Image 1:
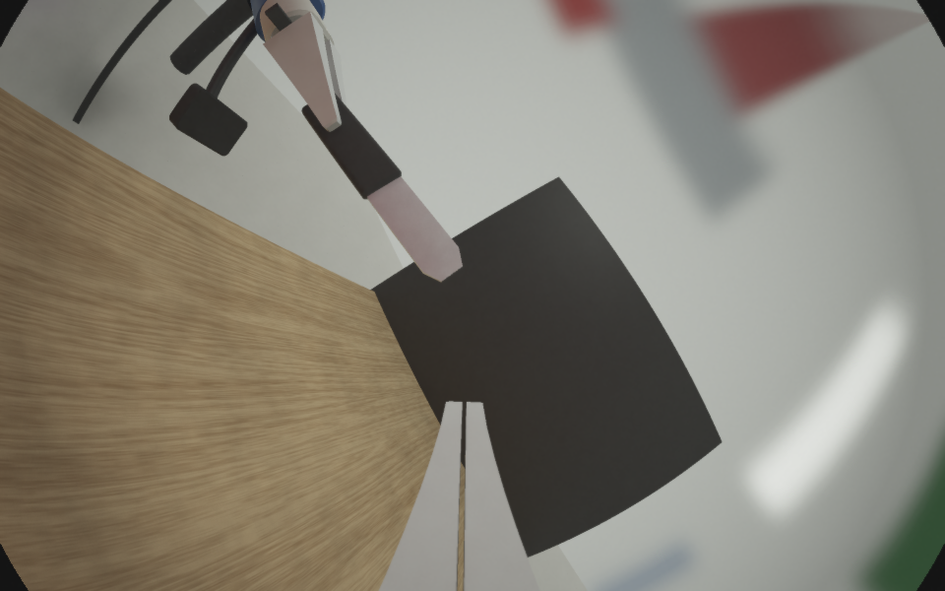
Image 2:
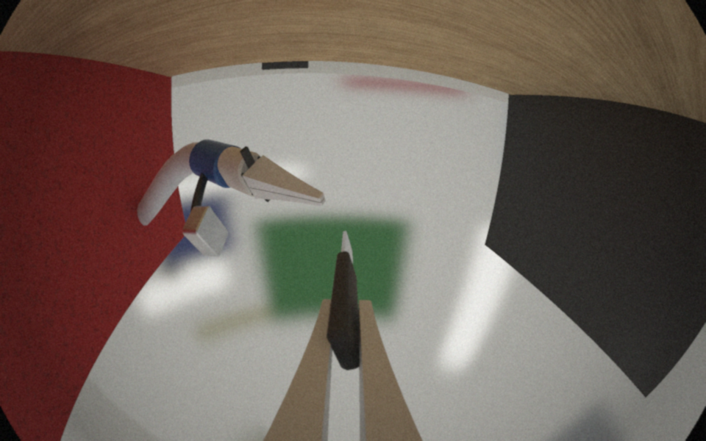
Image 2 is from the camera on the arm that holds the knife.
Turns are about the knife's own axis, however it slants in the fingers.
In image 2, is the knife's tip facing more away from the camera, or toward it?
away
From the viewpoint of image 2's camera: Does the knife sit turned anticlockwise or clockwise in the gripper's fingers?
anticlockwise
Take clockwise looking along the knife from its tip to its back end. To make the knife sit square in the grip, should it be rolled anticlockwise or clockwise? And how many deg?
18° anticlockwise
